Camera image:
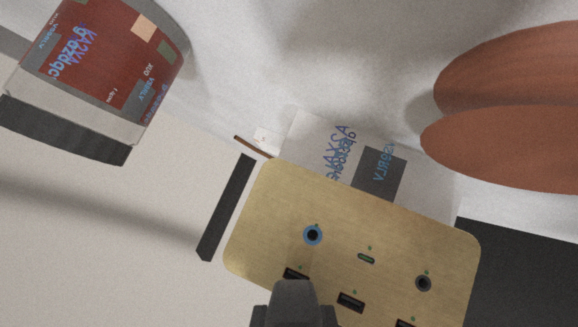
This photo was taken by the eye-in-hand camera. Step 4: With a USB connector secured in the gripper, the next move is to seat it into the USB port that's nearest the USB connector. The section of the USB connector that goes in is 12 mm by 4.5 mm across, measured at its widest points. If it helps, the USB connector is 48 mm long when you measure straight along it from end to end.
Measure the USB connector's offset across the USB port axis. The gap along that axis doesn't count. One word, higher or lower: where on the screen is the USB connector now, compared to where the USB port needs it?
lower
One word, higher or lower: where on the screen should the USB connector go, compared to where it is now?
higher
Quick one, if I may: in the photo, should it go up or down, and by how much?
Up, 3 mm
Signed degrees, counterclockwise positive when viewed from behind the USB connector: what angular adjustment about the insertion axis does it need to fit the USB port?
-23
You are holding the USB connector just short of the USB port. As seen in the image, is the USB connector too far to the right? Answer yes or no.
No
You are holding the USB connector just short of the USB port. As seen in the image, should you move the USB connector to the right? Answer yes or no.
Yes
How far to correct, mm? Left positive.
-1 mm
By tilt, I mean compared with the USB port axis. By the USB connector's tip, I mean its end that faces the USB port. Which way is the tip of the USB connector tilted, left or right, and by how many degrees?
Left, 3 degrees
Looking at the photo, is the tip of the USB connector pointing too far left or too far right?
It's pointing too far left.
